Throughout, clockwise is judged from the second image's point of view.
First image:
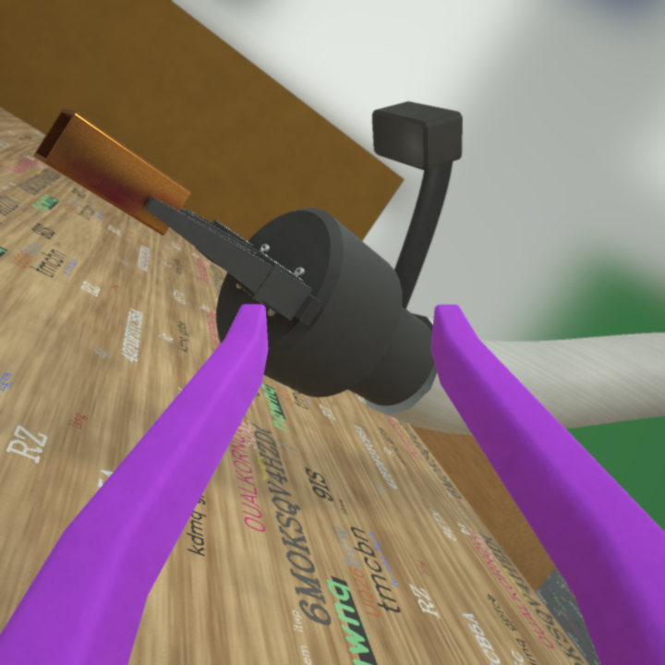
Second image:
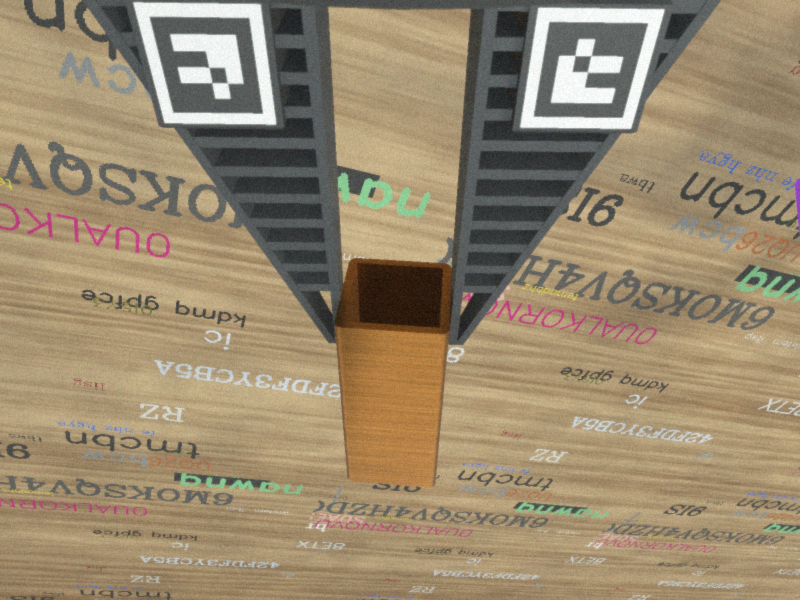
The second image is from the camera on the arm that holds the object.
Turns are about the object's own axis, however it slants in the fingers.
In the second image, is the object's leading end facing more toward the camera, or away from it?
Away
